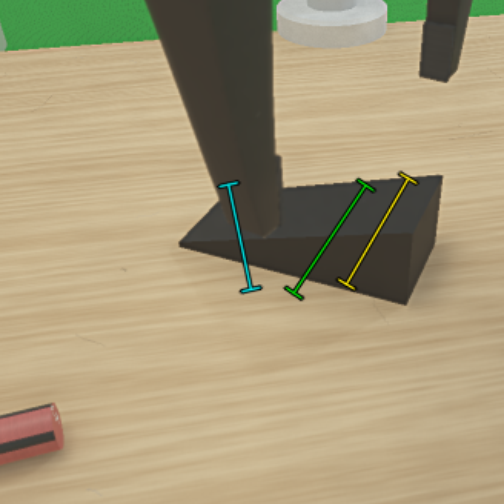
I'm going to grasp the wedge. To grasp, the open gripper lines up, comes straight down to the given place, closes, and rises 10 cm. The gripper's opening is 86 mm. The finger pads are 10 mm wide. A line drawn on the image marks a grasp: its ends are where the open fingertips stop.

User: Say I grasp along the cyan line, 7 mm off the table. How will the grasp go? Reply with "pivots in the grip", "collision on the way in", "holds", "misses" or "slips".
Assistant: slips
